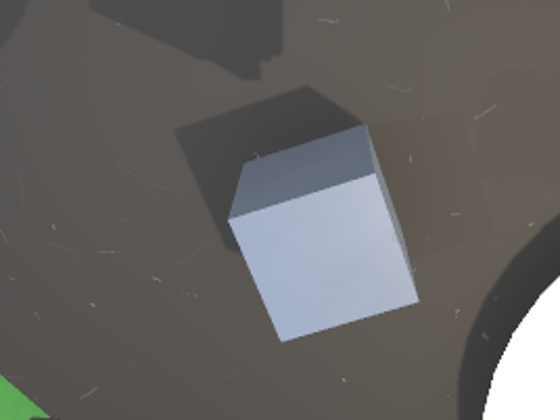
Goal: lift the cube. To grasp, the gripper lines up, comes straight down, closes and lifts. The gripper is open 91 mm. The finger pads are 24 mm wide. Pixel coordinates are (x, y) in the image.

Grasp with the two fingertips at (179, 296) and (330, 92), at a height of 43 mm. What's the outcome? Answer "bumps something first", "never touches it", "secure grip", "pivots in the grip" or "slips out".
slips out
